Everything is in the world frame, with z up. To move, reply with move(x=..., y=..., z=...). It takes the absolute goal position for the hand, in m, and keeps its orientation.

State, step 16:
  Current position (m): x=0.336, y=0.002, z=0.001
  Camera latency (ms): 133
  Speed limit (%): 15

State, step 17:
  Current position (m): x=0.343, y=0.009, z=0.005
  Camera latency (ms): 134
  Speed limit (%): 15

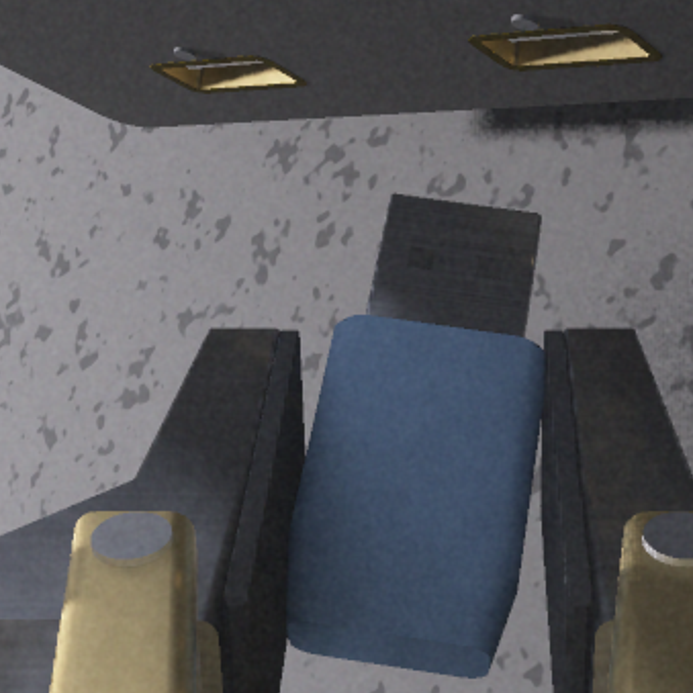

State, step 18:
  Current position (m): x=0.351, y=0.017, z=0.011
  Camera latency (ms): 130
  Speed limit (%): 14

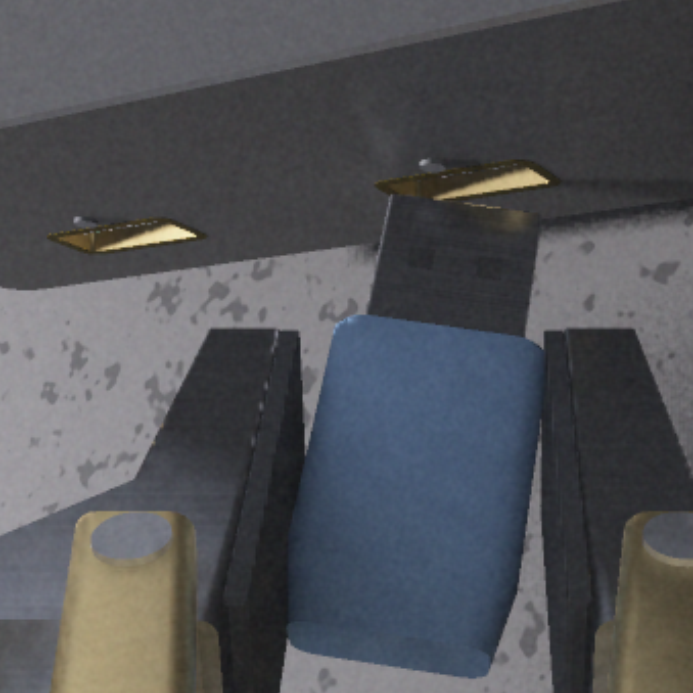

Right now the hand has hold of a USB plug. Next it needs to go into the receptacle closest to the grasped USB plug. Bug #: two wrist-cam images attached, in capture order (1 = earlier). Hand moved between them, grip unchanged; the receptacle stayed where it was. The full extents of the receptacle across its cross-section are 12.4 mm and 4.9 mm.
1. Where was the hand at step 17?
x=0.343, y=0.009, z=0.005
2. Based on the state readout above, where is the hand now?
x=0.351, y=0.017, z=0.011
